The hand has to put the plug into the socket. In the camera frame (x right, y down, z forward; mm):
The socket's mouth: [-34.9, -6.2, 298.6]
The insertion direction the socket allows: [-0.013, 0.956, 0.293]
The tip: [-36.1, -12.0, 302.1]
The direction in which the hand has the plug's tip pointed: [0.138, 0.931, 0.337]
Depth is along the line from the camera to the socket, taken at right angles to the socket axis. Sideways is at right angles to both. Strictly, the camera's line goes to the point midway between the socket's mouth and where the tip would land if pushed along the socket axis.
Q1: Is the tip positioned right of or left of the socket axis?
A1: left
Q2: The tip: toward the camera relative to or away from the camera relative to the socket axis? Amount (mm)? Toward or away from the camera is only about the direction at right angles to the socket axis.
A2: 5.1 mm away
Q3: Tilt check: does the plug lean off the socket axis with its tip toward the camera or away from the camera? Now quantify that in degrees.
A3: 2° away
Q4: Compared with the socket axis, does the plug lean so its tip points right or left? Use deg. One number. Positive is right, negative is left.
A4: 9
